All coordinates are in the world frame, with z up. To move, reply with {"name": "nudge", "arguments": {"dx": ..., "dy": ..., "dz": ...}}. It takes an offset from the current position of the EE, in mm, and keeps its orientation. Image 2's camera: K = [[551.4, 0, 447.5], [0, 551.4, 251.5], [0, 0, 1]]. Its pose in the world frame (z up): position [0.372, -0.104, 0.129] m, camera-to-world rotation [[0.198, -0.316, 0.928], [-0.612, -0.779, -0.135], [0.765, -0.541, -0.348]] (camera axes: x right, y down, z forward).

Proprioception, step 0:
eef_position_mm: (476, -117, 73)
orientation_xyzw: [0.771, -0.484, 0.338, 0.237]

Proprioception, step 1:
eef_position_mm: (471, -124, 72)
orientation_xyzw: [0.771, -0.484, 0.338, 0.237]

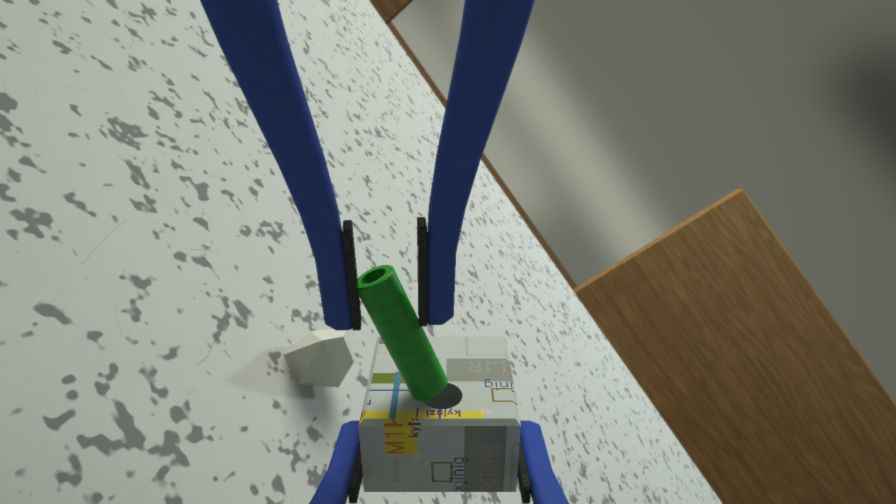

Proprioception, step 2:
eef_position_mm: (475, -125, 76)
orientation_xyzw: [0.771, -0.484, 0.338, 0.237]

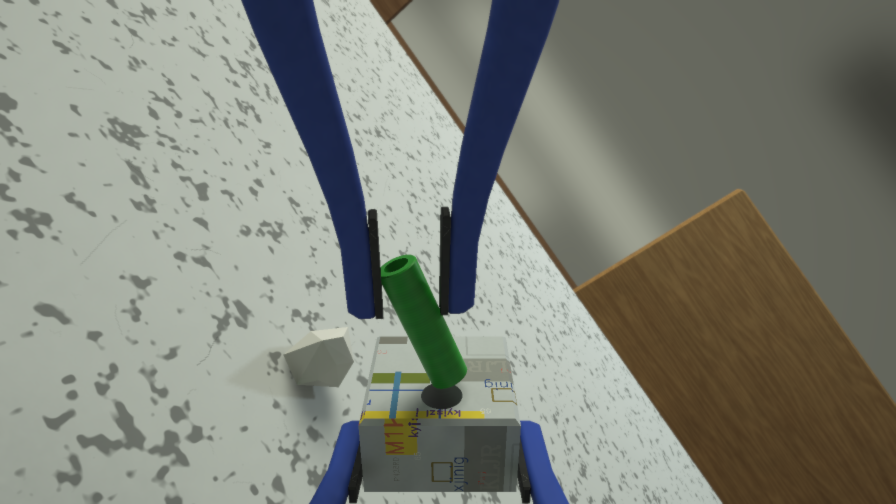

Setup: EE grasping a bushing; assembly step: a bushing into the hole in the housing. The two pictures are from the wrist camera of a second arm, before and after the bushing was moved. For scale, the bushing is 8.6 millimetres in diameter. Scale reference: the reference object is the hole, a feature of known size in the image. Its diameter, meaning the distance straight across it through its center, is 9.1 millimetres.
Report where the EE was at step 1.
(471, -124, 72)
